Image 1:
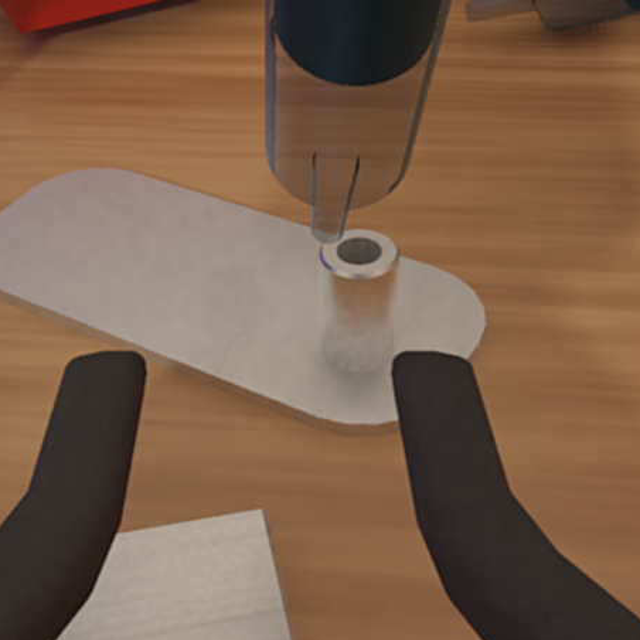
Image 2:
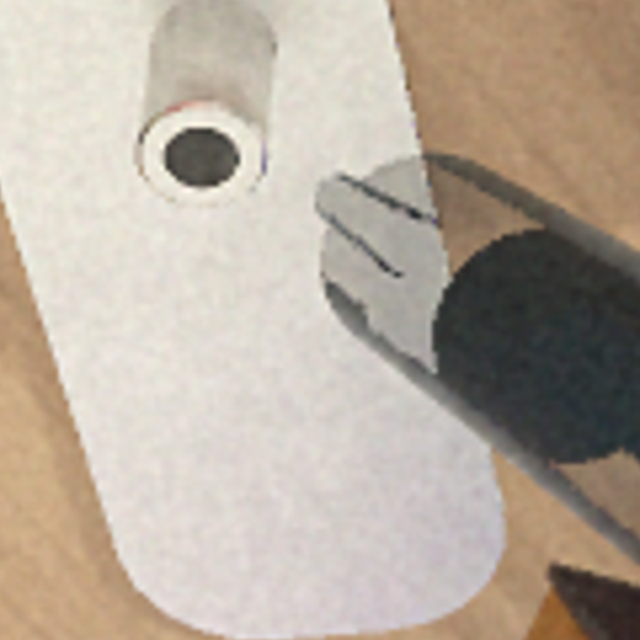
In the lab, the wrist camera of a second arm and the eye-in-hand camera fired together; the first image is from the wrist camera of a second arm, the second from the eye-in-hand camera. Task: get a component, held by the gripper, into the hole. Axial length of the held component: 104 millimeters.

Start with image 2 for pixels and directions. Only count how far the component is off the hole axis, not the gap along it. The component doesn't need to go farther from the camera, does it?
Yes, it does.
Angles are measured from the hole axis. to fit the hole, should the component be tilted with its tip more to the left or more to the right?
right
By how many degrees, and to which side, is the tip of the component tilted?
17° to the left
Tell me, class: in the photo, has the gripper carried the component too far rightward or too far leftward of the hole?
It has carried it too far rightward.
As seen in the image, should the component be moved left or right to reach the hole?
Left
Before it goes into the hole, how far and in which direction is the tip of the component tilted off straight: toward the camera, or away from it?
23° away from the camera
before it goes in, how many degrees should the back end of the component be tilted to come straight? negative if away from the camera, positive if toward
-23°
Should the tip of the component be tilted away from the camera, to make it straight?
No
